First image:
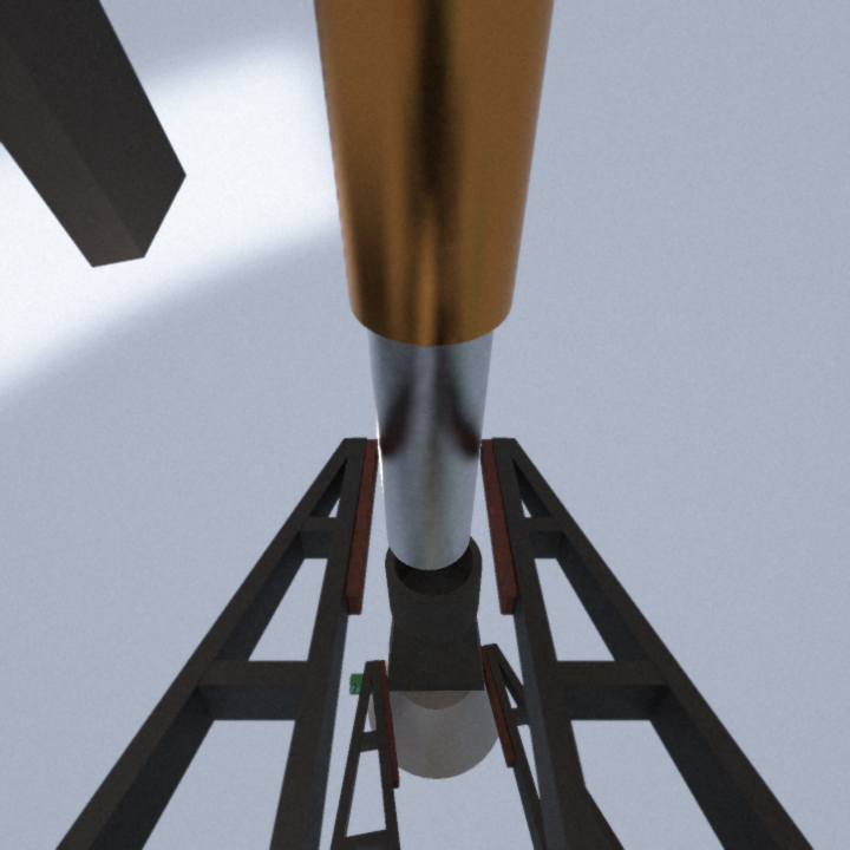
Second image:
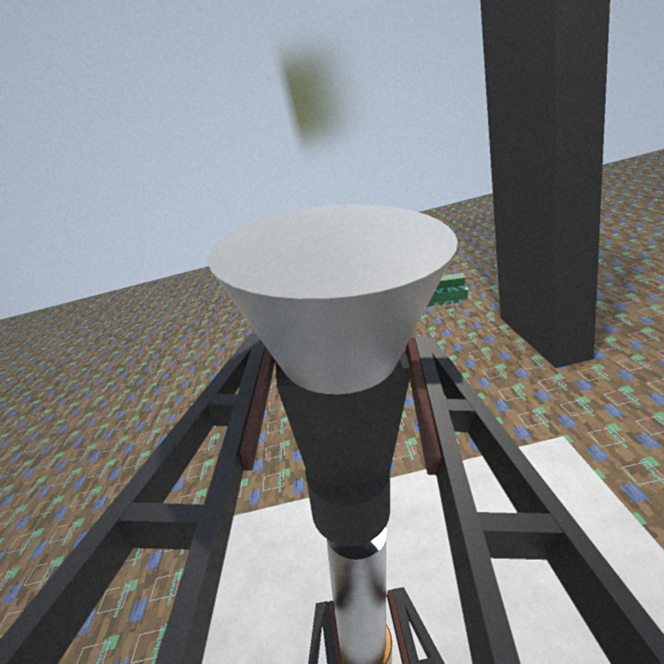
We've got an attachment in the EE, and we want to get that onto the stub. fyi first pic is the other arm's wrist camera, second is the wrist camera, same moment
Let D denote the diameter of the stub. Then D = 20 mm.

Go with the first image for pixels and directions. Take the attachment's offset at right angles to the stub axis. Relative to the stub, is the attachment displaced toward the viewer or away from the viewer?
Toward the viewer
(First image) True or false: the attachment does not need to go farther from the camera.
False
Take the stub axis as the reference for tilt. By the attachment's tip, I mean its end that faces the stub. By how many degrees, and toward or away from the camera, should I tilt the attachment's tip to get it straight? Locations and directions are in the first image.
4.9 degrees, toward the camera.
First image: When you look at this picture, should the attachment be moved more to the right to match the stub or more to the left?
left
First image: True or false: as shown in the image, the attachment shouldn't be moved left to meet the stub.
False
